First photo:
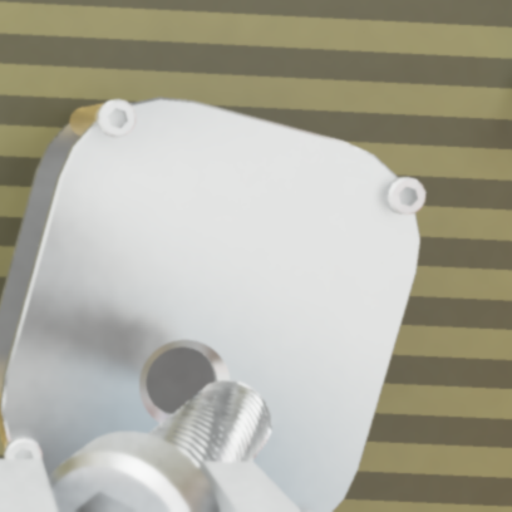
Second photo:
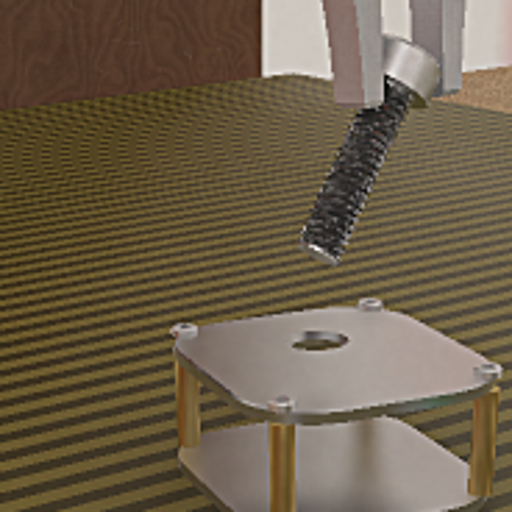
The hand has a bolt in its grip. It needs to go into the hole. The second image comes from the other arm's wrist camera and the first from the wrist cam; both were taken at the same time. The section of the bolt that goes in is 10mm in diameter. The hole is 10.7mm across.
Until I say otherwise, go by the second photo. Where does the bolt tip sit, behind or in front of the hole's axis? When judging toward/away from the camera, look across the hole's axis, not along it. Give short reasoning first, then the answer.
The second photo: tip at (316, 255), hole at (316, 340)
The first photo: tip at (232, 416), hole at (184, 384)
Let g be the gap along the axis, d the offset away from the second photo's camera, and s the offset to the right in the second photo
s ≈ -0.1 mm
In the second photo it looks 16.5 mm out along the axis: 0.96 g + 0.29 d = 16.5
In the first photo it looks -1.2 mm across the axis (down is positive): 1.0 d + 0.05 s = -1.2
Solving: g = 17.5 mm, d = -1.2 mm
Final answer: in front

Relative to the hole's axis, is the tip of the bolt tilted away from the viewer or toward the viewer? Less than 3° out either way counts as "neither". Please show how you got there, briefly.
If it were straight, the bolt would be seen about 76° from end-on
It's seen about 99° from end-on
Its rear end leans 99 - 76 = 23° away from the viewer, so its tip points toward the viewer
Final answer: toward
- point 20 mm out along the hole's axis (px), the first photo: (233, 429)
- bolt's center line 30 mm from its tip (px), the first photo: (155, 496)
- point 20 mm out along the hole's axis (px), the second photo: (317, 240)
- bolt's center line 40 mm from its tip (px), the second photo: (404, 61)
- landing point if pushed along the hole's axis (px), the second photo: (315, 342)
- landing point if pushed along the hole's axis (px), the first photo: (190, 379)
